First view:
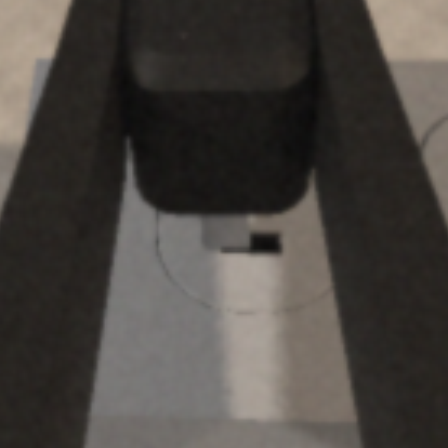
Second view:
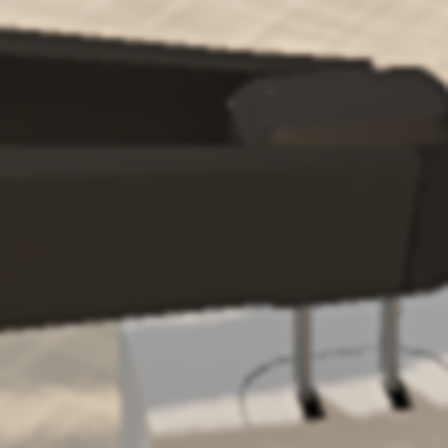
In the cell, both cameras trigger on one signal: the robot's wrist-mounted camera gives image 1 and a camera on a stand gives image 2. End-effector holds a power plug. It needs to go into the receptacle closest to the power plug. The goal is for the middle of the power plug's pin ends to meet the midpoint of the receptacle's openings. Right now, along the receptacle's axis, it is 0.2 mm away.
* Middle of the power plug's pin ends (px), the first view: (225, 203)
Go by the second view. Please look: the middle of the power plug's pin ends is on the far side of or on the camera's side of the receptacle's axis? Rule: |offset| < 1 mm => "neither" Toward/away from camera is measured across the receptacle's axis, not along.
Far side
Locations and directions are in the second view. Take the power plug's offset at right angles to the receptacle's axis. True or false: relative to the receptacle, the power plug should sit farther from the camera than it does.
False
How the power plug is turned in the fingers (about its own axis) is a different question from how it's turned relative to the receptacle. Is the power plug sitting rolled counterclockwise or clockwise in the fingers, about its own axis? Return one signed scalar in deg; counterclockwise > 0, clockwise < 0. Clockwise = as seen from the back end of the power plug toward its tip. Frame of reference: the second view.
0
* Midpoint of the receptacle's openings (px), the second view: (354, 400)
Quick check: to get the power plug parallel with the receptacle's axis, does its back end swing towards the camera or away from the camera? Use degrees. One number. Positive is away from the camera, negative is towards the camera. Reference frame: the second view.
-1
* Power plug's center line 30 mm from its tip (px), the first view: (218, 62)
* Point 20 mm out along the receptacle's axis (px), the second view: (356, 281)
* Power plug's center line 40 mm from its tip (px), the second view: (347, 141)
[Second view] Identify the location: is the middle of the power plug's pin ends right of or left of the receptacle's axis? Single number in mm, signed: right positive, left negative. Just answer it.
-1.3
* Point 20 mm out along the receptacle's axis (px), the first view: (251, 110)
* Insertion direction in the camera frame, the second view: [-0.06, 0.88, 0.48]
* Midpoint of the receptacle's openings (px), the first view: (249, 200)
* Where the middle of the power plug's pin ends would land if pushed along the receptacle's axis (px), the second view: (345, 387)
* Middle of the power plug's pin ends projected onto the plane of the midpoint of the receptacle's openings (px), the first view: (225, 204)
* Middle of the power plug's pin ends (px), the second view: (345, 386)
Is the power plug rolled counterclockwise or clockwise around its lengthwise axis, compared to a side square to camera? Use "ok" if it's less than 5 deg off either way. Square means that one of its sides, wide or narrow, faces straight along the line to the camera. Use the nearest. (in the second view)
Counterclockwise
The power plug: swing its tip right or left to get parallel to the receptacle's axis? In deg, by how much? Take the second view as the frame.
0 deg
